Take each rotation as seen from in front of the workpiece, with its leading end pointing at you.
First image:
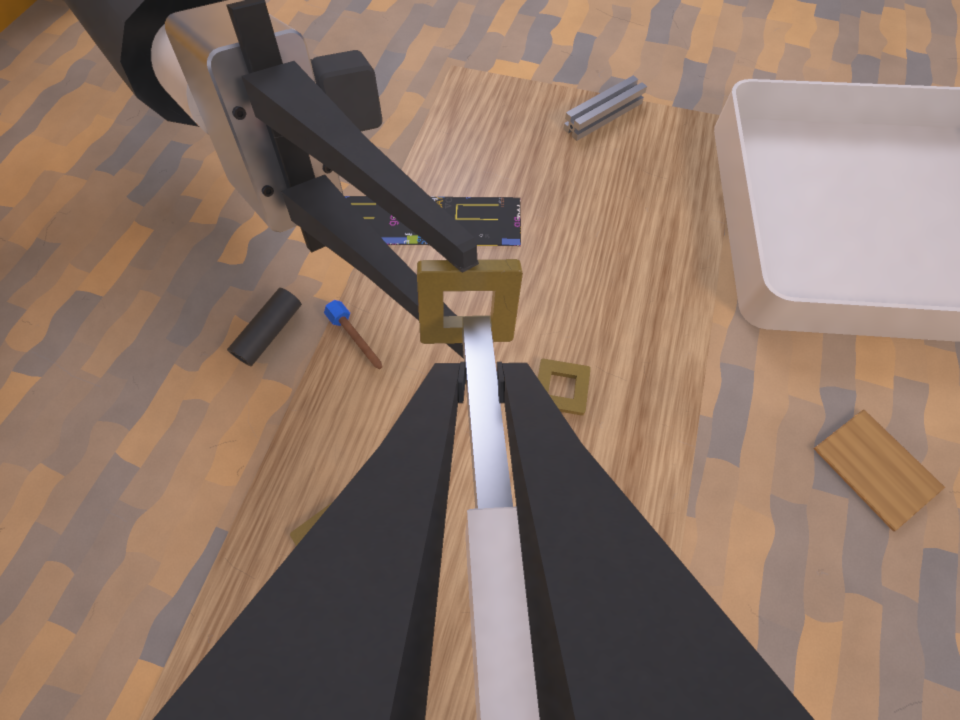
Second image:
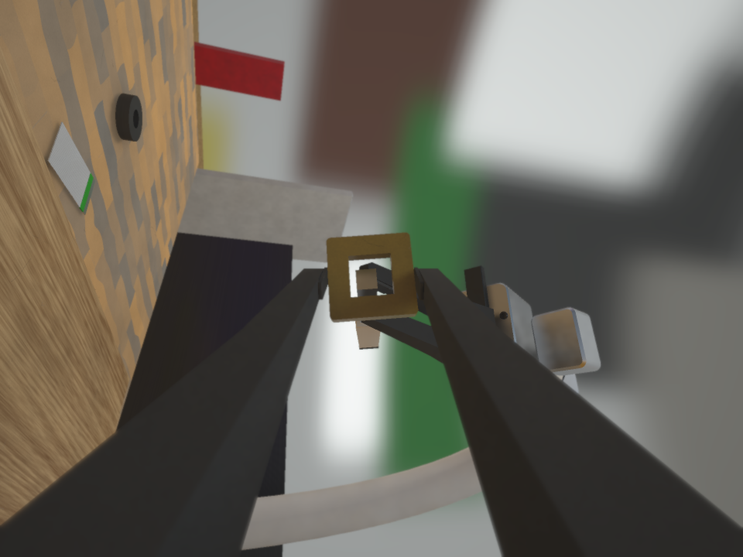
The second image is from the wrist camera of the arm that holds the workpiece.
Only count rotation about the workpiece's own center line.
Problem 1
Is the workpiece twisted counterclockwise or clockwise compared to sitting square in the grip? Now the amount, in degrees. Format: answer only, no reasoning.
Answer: 4° clockwise
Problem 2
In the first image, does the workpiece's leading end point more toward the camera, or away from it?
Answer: toward
